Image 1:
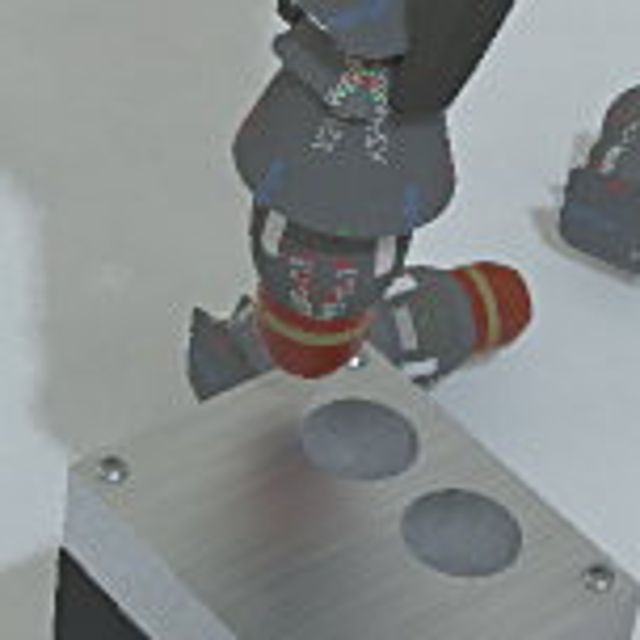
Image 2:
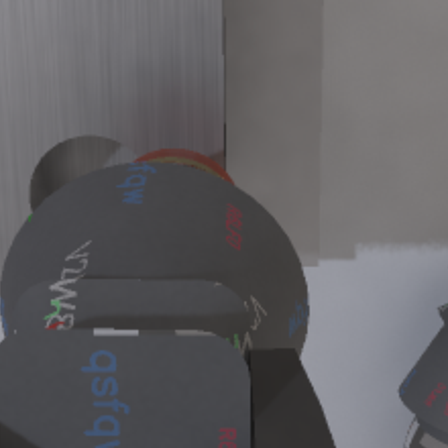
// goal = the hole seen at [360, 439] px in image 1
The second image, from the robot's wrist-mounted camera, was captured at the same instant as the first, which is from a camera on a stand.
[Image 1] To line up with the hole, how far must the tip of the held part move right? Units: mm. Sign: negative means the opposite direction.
12

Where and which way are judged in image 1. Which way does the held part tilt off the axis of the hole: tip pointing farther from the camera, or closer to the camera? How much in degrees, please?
Farther, 0.1 deg

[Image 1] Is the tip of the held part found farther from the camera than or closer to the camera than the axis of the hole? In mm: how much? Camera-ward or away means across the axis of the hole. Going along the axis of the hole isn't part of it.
Farther, 9 mm
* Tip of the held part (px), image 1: (304, 349)
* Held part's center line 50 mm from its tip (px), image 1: (350, 135)
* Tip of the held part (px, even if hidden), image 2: (177, 201)
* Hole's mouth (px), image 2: (91, 196)
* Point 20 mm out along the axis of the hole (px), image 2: (78, 231)
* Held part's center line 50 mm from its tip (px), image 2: (148, 332)
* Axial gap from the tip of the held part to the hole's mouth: 11 mm
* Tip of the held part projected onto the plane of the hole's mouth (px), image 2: (179, 183)
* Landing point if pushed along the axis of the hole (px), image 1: (298, 394)

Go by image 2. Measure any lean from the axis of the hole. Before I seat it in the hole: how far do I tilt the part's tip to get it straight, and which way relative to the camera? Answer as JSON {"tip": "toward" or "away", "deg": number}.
{"tip": "away", "deg": 3.1}

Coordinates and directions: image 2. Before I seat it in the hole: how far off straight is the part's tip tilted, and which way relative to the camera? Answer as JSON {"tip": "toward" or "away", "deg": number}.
{"tip": "toward", "deg": 3.1}

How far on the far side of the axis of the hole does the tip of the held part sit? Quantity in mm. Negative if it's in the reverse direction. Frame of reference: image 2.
-6
